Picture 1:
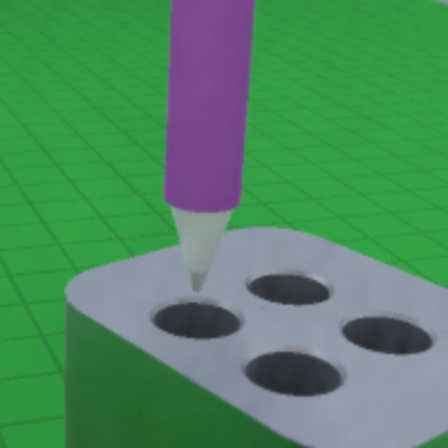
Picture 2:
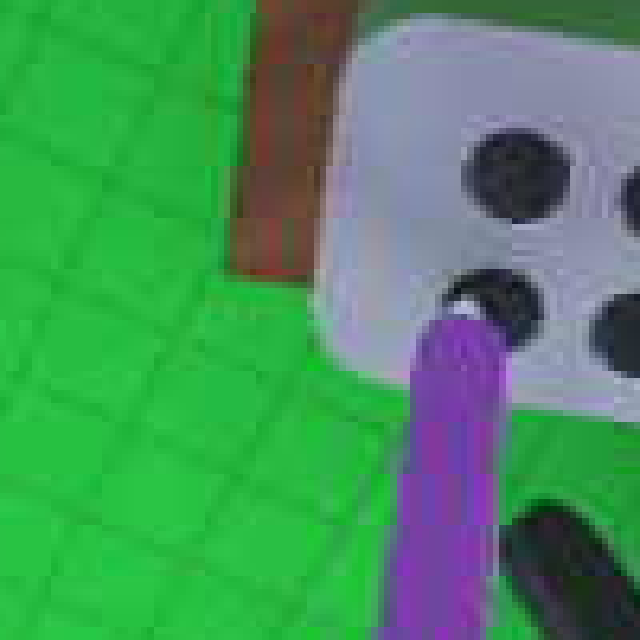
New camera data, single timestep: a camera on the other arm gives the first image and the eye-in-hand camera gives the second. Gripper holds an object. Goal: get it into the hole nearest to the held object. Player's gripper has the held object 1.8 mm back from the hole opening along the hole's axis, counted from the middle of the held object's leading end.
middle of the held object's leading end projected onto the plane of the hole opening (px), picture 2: [468, 289]
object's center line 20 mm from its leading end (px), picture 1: [205, 139]
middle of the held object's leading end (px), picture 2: [467, 297]

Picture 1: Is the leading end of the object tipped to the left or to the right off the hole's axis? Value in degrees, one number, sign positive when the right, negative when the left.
0

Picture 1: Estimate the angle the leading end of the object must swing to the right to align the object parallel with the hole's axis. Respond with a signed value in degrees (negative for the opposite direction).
0
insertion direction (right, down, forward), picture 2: [0.03, -0.68, 0.73]

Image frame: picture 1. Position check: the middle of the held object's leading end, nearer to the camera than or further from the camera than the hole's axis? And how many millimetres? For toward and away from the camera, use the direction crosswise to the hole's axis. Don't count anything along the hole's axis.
further, 4.1 mm

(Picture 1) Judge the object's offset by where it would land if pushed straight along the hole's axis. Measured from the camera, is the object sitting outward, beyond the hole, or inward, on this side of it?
Outward
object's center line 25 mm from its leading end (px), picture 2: [453, 419]
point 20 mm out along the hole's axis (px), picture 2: [484, 409]
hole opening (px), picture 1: [197, 317]
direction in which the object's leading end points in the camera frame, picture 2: [0.04, -0.68, 0.73]
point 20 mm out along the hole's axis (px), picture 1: [206, 163]
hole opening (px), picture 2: [493, 314]
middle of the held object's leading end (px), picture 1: [197, 290]
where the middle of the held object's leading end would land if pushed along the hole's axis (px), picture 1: [196, 303]
